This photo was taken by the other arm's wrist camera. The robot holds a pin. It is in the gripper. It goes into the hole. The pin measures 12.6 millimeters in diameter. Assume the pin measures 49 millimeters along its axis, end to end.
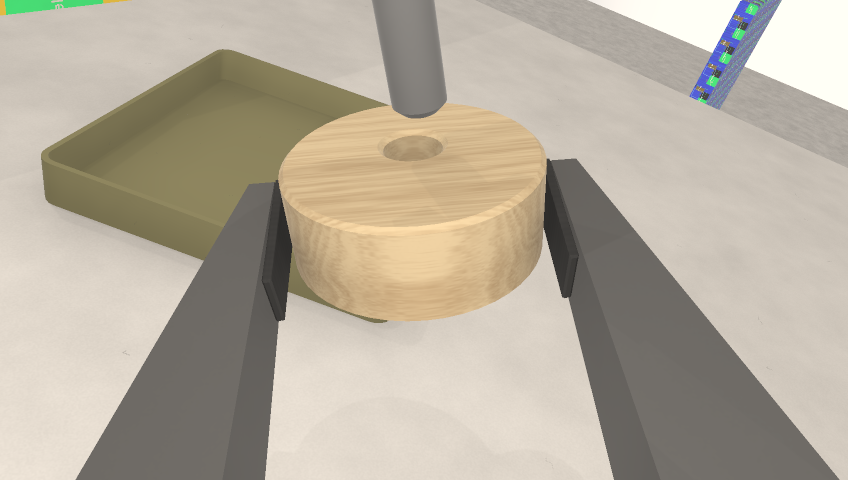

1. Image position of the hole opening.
(412, 144)

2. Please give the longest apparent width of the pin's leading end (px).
38 px

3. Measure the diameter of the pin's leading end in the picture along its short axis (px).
17 px

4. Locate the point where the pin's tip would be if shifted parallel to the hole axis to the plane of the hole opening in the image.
(423, 153)

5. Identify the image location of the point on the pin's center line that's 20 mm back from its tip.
(406, 22)

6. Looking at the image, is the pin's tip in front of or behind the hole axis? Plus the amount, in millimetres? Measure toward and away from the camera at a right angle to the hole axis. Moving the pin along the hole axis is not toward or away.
In front, 5.1 mm

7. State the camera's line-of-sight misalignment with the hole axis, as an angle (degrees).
63°

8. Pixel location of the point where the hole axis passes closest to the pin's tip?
(409, 101)

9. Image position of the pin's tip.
(420, 109)

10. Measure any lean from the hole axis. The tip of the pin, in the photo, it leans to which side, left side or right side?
right

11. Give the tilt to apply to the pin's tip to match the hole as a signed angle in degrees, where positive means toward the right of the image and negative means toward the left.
-5°

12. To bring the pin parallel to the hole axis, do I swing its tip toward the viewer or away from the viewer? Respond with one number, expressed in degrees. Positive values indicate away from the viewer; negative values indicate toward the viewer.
-2

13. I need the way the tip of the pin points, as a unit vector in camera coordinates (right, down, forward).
[0.14, 0.78, 0.60]

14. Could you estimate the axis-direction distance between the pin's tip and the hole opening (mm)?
11.1 mm

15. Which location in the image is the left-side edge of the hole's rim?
(382, 146)
